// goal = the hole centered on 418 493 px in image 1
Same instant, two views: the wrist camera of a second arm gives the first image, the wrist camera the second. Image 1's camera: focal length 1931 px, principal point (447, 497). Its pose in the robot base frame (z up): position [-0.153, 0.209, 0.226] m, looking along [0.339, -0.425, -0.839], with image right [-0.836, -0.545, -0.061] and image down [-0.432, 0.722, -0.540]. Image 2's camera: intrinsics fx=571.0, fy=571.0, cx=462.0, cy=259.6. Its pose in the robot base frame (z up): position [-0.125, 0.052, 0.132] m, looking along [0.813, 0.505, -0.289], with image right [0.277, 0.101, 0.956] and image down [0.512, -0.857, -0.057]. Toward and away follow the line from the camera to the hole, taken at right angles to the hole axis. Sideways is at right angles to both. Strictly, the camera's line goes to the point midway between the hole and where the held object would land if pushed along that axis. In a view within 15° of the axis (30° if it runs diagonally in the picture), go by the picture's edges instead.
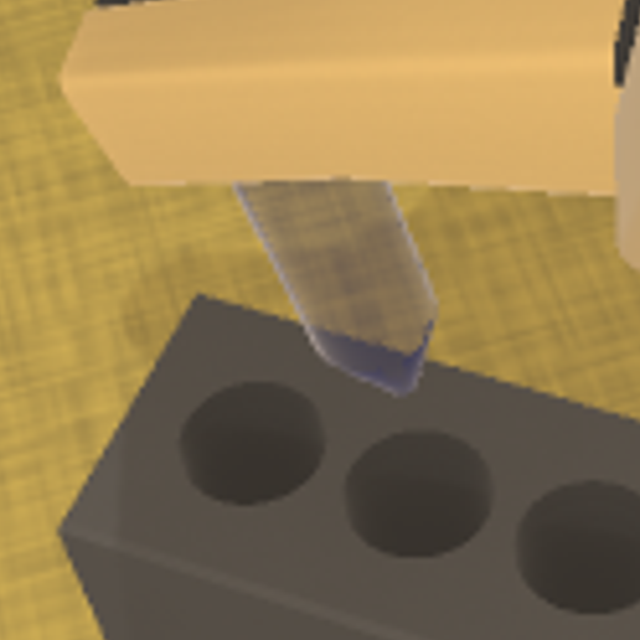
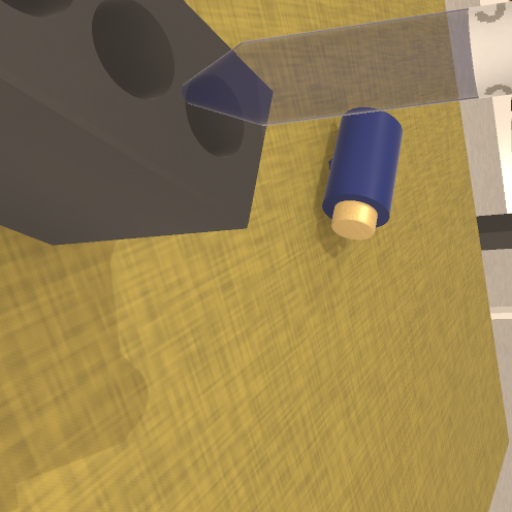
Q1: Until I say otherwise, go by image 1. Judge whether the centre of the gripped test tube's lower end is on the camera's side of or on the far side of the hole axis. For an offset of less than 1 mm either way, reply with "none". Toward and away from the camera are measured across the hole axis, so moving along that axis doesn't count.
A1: Far side

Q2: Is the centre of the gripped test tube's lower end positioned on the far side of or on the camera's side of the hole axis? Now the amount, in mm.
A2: Far side, 8 mm

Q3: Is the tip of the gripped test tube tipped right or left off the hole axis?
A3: Right

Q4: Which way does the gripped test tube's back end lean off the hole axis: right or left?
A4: Left
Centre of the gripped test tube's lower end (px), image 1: (402, 382)
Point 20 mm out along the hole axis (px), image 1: (403, 381)
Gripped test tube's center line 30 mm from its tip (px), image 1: (320, 201)
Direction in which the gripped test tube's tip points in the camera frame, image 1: [0.23, 0.50, 0.83]
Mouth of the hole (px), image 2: (136, 49)
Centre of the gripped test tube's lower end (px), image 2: (187, 93)
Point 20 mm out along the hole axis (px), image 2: (238, 28)
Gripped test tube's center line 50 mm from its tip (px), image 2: (494, 51)
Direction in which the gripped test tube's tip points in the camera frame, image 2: [-0.99, 0.09, 0.12]
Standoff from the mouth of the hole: 9 mm
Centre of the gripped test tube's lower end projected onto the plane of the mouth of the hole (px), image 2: (145, 101)
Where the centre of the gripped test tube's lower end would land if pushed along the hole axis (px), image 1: (409, 429)
